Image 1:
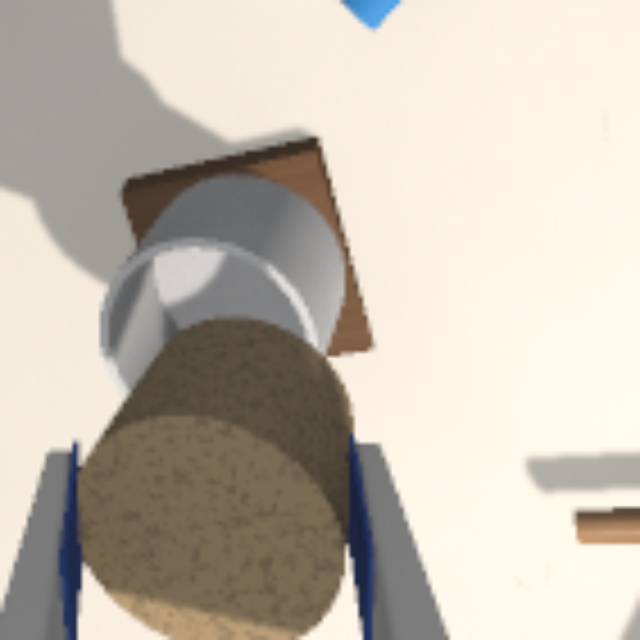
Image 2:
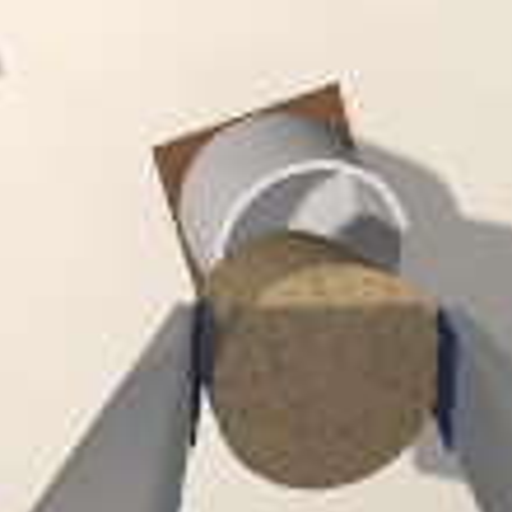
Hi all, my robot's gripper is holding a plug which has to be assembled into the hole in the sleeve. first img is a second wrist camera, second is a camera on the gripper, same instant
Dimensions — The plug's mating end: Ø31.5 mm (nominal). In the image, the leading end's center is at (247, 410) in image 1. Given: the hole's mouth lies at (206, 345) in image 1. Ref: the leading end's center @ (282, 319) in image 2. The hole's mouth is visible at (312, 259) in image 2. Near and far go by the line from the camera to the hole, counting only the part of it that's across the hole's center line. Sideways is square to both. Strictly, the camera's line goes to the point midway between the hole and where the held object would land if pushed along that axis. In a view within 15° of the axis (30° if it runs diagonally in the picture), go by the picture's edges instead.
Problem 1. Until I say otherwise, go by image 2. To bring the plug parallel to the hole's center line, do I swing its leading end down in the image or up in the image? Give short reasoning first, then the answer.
Leading end at (282, 319)
20 mm back along its center line: (320, 368)
If it were straight, that would be at (320, 379)
The difference has a component of 11.0 px up in the image
At about 6.27 px/mm, that's 11.0 / 6.27 = 1.8 mm
Its tail end leans asin(1.8 / 20) = 5° that way, so its leading end points down in the image
Final answer: Up
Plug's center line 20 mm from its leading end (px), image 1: (213, 511)
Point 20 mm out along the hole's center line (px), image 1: (170, 415)
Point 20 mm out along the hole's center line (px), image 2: (350, 308)
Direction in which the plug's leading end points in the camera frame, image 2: [-0.27, -0.35, 0.90]
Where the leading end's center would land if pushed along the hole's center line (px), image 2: (251, 272)
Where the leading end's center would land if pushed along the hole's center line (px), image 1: (275, 344)
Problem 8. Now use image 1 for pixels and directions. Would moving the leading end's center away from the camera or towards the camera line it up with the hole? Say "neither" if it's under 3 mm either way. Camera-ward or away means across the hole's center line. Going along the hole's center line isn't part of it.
Away
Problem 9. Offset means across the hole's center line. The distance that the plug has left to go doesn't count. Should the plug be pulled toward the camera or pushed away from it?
pushed
